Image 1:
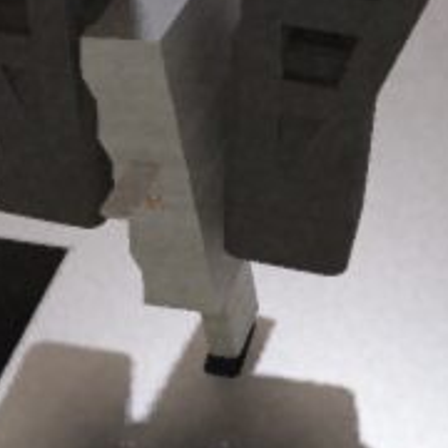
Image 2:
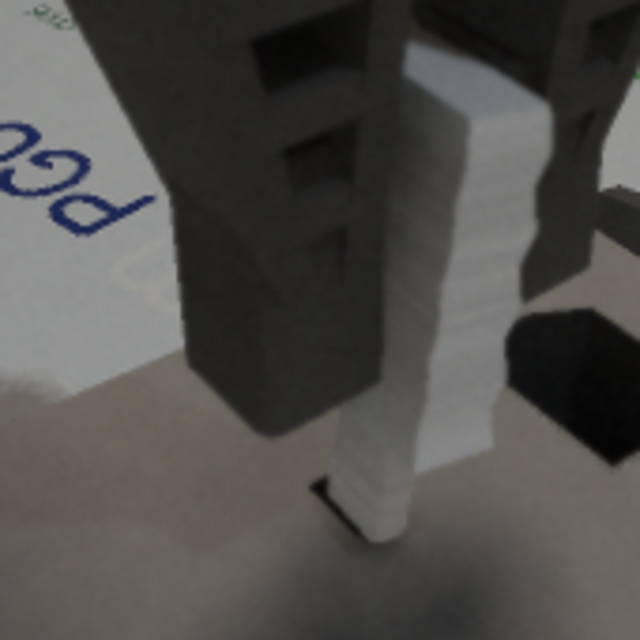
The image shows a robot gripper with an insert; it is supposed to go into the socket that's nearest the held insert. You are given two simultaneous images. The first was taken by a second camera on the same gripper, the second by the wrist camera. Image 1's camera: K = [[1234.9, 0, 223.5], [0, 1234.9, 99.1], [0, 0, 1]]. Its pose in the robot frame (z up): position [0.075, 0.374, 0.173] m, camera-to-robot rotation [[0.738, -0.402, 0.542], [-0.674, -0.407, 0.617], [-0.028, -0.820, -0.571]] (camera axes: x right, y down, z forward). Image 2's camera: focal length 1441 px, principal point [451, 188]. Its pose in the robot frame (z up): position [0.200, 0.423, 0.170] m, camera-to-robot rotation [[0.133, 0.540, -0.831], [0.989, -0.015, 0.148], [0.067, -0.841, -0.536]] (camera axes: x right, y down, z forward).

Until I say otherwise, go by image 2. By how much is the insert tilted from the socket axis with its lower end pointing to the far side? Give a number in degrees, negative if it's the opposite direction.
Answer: -5.7

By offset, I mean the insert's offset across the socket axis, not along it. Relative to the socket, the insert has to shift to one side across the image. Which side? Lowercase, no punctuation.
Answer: left

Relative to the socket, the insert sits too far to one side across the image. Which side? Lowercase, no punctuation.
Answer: right

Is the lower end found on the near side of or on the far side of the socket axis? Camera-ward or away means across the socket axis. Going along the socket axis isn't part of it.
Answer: near side

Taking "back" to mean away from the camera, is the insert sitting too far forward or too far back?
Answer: too far forward

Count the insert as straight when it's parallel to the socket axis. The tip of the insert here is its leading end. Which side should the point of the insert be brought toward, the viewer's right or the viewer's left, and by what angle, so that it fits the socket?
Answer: The viewer's right, 4.8°

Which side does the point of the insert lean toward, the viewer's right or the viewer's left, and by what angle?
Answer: The viewer's left, 4.8°

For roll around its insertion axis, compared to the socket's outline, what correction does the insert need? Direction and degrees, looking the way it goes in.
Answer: Counterclockwise 5.1°

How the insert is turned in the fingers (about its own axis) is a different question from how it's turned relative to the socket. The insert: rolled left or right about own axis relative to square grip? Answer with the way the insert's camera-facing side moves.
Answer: left
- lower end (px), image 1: [234, 330]
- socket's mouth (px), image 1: [229, 346]
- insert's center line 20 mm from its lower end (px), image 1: [195, 149]
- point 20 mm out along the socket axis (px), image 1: [223, 164]
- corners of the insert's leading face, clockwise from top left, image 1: [231, 302], [261, 305], [237, 360], [206, 355]
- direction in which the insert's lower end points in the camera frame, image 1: [0.16, 0.82, 0.56]
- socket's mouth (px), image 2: [352, 503]
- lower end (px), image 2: [365, 512]
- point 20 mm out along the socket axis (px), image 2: [361, 282]
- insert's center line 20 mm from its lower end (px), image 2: [402, 274]
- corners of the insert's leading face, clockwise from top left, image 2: [324, 491], [356, 480], [407, 534], [374, 546]
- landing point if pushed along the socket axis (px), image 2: [365, 516]
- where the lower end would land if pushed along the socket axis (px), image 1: [234, 333]

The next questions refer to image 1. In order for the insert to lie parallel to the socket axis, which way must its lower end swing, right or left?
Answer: left

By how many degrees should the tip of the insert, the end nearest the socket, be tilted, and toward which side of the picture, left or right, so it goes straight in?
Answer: 7.4° to the left

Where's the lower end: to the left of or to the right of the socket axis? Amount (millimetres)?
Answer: right, 0.5 mm
